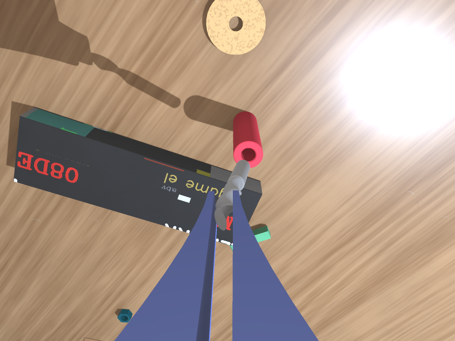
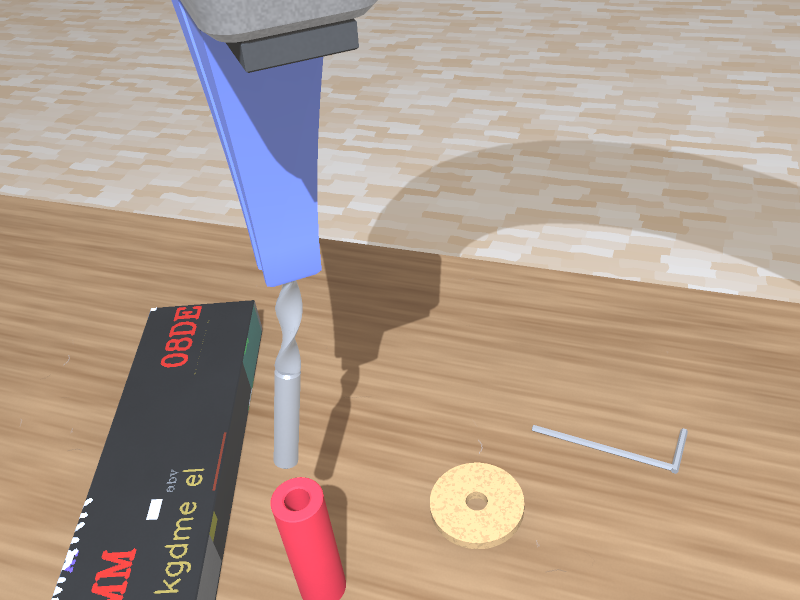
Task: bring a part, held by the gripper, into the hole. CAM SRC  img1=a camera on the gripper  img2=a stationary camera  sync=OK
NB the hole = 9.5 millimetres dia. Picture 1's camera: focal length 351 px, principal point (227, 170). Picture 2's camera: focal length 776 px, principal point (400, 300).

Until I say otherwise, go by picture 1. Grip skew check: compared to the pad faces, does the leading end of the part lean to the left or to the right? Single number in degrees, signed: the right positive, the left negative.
7
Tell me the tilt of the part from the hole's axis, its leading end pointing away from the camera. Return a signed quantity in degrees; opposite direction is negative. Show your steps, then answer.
Leading end at (243, 166)
50 mm back along its center line: (233, 189)
If it were straight, that would be at (246, 213)
The difference has a component of 22.1 px nearer to the camera
At about 1.81 px/mm, that's 22.1 / 1.81 = 12.2 mm
Its rear end leans asin(12.2 / 50) = 14° that way, so its leading end points further from the camera
=> 14
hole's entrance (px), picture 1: (248, 155)
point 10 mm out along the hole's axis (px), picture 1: (248, 161)
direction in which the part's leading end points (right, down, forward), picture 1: [0.14, -0.23, 0.96]
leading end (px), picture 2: (285, 462)
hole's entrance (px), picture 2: (296, 498)
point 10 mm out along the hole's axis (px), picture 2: (291, 482)
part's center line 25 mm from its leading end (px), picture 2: (287, 405)
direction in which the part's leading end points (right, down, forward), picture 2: [-0.09, 0.87, 0.49]
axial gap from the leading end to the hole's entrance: 16.8 mm
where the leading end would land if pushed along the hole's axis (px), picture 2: (294, 490)
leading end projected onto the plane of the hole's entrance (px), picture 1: (242, 154)
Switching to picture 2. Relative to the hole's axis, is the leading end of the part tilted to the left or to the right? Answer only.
left
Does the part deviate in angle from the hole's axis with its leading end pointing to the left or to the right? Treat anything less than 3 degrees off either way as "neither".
left
